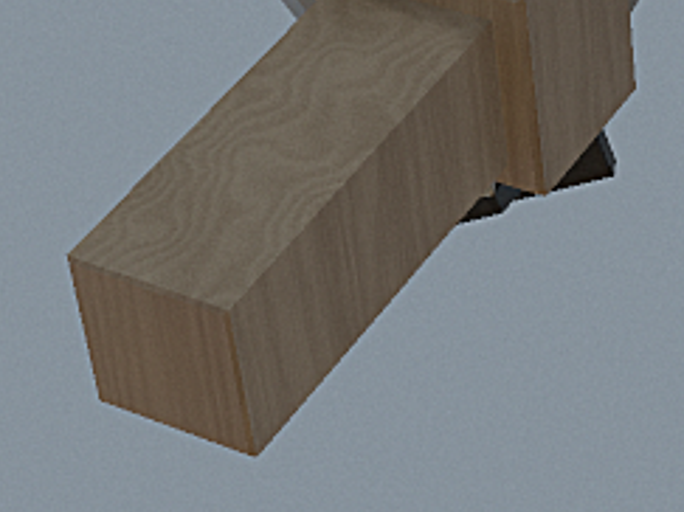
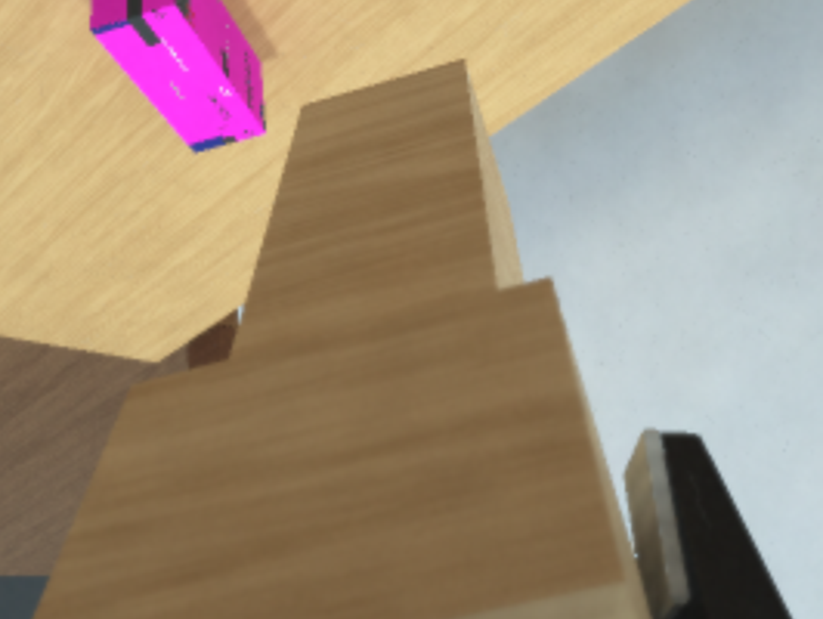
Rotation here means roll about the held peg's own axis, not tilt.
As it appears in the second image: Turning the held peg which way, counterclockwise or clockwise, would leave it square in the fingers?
clockwise
